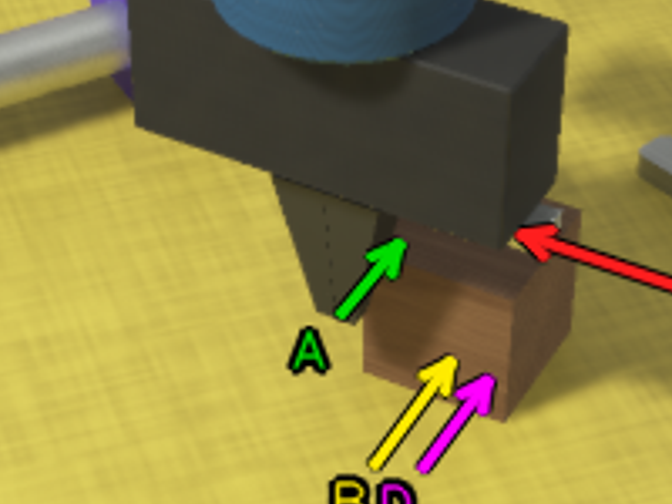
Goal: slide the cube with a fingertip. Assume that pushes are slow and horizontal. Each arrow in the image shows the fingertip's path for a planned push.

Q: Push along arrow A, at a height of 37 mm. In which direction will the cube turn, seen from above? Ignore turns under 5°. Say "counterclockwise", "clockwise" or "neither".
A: clockwise
